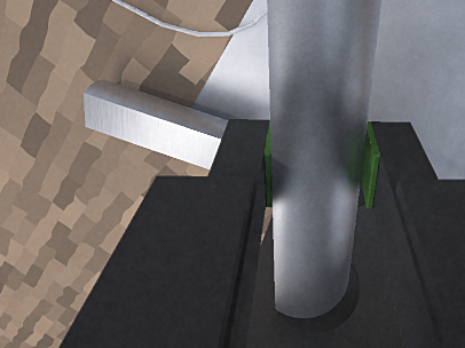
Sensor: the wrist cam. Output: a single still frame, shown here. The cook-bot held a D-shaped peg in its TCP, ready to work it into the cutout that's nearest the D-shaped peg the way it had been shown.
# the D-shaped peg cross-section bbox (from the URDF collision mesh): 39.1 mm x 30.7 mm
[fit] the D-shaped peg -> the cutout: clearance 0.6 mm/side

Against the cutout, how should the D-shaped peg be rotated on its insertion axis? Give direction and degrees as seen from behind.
Clockwise 12°

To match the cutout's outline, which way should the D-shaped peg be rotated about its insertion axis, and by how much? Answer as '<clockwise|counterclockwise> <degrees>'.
clockwise 12

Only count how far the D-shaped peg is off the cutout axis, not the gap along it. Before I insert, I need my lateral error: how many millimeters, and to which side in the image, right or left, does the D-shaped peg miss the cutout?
4.7 mm, left

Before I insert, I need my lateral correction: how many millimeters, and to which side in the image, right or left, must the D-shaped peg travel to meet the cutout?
4.7 mm, right

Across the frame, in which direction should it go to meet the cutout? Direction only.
right
